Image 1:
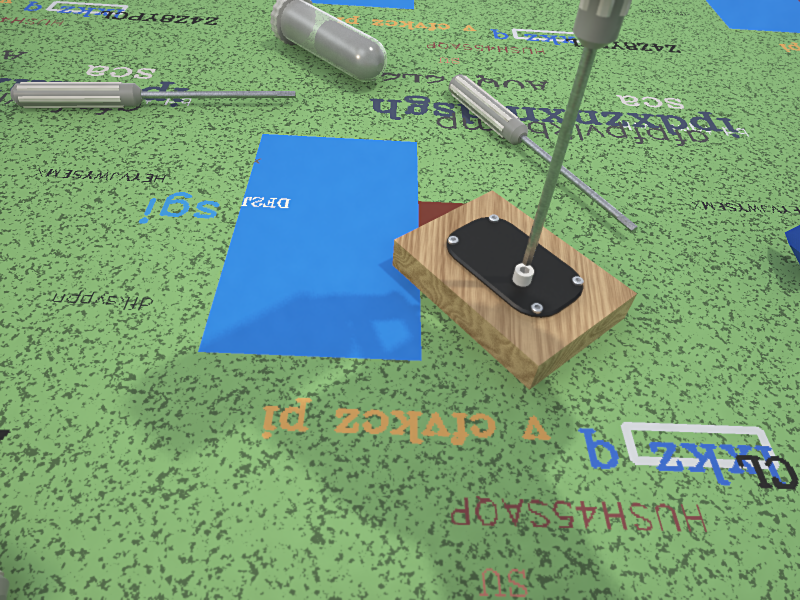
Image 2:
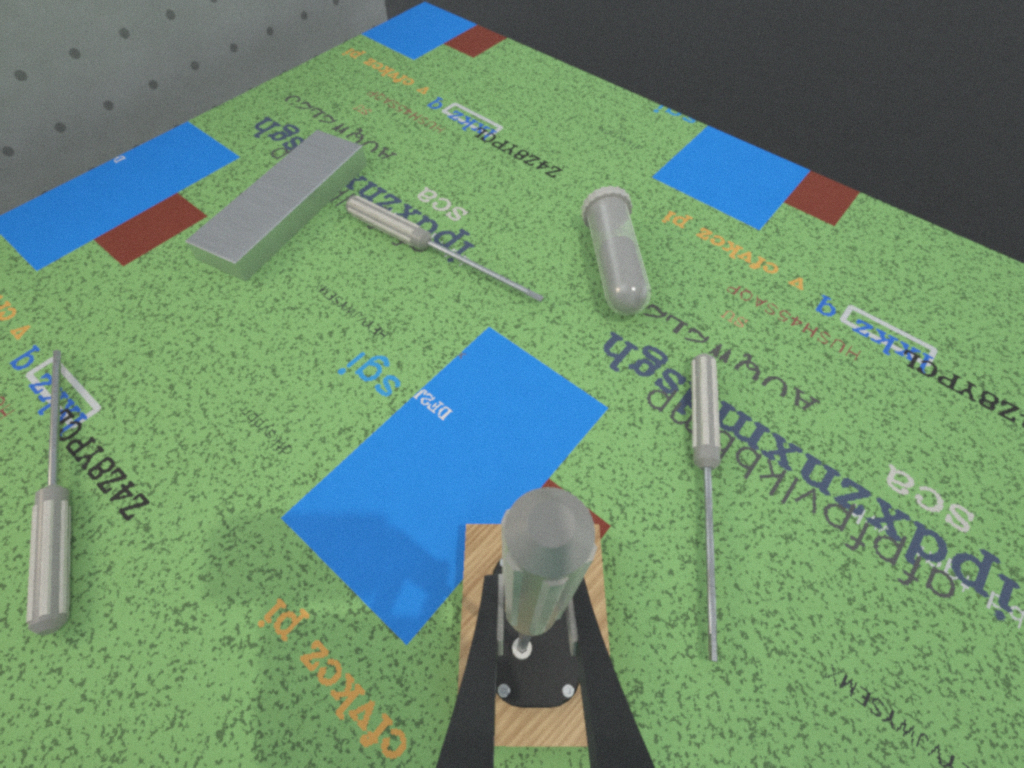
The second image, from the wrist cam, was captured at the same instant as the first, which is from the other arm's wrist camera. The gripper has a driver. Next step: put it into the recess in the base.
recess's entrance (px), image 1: (524,269)
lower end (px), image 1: (526,263)
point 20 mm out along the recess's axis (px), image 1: (536,230)
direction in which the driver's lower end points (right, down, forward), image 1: [-0.06, 0.67, 0.74]
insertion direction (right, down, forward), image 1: [-0.06, 0.67, 0.74]
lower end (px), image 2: (522,646)
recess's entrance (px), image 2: (522,647)
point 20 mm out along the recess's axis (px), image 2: (523,641)
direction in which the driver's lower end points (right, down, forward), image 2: [-0.01, 0.52, 0.85]
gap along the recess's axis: 3.7 mm
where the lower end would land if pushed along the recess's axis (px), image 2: (522,647)
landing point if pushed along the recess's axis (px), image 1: (524,270)
